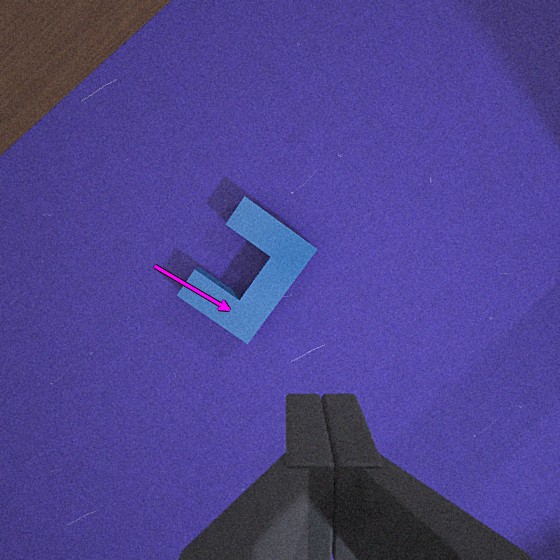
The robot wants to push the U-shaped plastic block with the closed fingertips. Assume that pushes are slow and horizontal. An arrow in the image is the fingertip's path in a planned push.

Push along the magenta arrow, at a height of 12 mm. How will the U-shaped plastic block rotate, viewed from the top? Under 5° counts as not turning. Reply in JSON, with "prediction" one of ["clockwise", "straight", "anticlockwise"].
{"prediction": "anticlockwise"}
